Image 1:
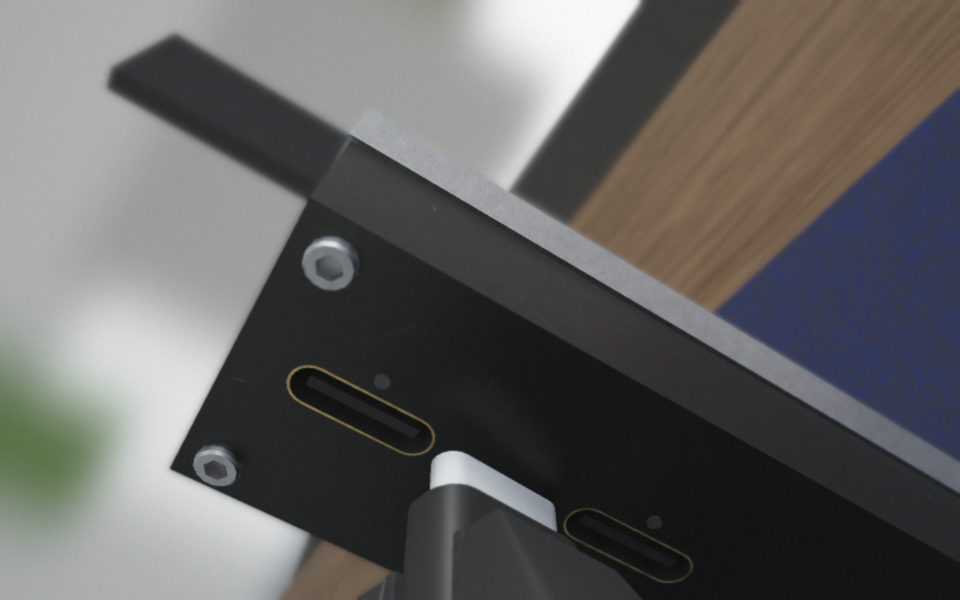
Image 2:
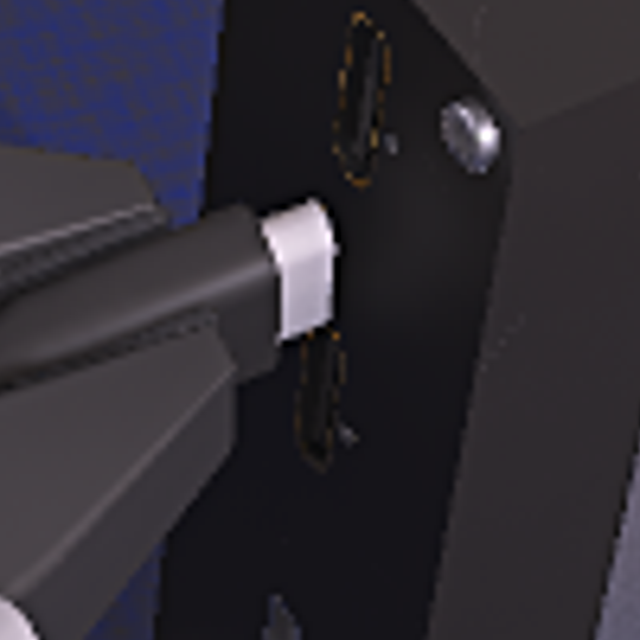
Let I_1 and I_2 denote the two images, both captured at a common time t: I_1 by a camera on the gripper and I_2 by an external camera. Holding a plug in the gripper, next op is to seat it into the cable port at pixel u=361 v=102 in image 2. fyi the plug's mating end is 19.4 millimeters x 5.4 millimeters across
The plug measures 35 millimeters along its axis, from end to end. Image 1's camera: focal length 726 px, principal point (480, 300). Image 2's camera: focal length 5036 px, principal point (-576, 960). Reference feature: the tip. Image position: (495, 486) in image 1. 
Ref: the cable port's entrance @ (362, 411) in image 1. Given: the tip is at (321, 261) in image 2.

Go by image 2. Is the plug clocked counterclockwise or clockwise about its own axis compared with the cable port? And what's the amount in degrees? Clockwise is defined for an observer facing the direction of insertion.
clockwise, 12°
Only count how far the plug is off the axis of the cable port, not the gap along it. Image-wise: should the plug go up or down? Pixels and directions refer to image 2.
Up
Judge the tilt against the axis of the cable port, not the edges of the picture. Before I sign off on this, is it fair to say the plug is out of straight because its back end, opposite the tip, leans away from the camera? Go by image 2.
Yes
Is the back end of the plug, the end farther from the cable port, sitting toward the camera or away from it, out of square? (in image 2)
Away from it
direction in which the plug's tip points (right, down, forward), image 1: [-0.01, -0.64, 0.77]
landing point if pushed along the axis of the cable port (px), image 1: (495, 471)
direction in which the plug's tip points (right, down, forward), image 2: [0.93, -0.37, 0.00]
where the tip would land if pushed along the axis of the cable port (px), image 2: (347, 250)
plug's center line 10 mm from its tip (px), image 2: (222, 300)
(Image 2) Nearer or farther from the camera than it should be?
farther
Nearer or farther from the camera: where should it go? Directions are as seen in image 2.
nearer
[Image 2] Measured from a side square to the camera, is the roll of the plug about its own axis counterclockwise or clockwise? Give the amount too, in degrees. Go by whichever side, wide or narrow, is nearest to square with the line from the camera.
counterclockwise, 24°
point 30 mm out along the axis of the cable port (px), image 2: (74, 219)
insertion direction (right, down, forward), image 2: [0.90, -0.39, 0.20]
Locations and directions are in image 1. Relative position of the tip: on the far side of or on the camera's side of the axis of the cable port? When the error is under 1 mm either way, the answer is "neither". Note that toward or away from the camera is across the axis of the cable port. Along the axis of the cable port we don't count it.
far side
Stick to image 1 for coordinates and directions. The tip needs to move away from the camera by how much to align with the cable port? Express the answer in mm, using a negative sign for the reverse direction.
-5.8
